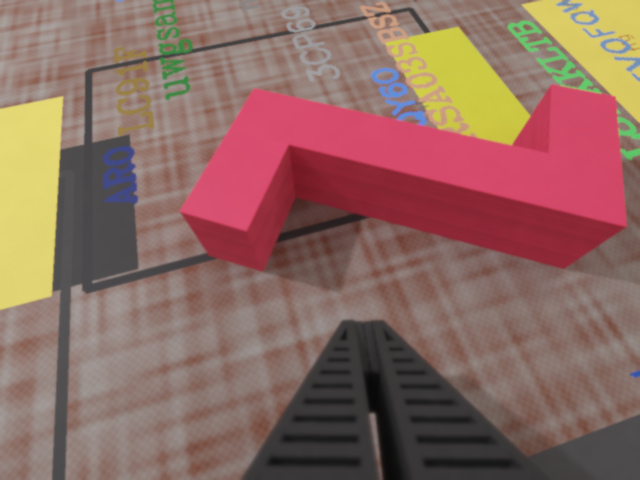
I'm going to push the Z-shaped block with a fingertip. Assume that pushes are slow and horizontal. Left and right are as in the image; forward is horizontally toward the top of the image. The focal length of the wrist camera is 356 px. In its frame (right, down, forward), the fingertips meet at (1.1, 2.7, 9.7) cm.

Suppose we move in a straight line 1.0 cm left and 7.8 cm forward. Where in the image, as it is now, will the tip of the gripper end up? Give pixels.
(324, 129)

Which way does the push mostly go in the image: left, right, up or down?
up

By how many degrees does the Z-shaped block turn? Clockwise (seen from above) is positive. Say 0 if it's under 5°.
15

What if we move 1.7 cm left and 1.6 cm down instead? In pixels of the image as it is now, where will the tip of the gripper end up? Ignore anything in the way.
(302, 351)

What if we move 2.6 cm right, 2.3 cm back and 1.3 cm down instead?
(457, 435)

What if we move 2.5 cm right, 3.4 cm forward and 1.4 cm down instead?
(423, 250)
